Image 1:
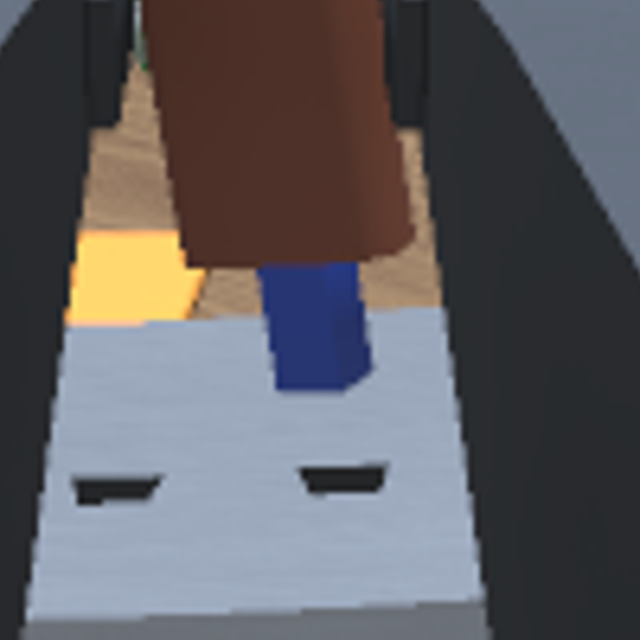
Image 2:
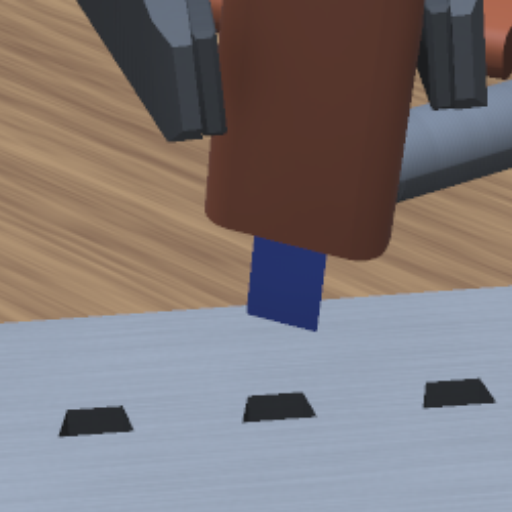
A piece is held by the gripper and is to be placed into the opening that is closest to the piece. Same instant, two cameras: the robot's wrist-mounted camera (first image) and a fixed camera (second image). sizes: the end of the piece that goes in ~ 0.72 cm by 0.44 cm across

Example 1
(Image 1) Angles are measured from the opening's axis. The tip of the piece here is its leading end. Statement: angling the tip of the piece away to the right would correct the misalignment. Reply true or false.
false

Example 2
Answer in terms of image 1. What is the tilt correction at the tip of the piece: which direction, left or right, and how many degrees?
Left, 6°

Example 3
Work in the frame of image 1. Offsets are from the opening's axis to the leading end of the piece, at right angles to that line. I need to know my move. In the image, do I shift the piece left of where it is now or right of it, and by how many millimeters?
Right of it, 1.5 mm

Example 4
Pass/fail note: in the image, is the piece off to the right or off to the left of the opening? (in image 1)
Off to the left

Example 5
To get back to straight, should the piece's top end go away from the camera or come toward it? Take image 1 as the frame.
Toward

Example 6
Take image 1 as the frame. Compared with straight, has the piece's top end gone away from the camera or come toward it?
Away

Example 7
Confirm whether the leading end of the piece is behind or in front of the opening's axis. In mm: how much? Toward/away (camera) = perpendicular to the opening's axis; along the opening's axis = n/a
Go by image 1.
in front, 2.4 mm

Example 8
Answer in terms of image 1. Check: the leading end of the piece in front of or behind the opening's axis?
in front

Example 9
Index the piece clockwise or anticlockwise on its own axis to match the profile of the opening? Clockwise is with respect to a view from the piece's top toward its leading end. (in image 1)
anticlockwise
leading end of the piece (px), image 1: (320, 384)
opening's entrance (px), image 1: (344, 479)
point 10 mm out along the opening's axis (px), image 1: (339, 365)
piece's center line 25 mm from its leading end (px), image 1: (267, 63)
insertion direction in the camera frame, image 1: [0.05, 0.97, 0.24]
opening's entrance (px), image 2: (277, 406)
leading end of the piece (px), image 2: (287, 311)
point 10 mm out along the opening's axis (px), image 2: (274, 321)
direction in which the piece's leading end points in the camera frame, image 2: [-0.13, 0.73, 0.68]
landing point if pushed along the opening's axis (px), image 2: (290, 392)
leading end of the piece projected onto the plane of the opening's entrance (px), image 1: (325, 495)

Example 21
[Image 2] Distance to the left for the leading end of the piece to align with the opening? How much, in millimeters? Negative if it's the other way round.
1.3

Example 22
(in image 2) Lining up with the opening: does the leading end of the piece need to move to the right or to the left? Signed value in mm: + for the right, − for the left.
-1.3

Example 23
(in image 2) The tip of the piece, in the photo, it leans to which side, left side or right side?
left

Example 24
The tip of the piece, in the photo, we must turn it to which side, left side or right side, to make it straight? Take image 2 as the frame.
right
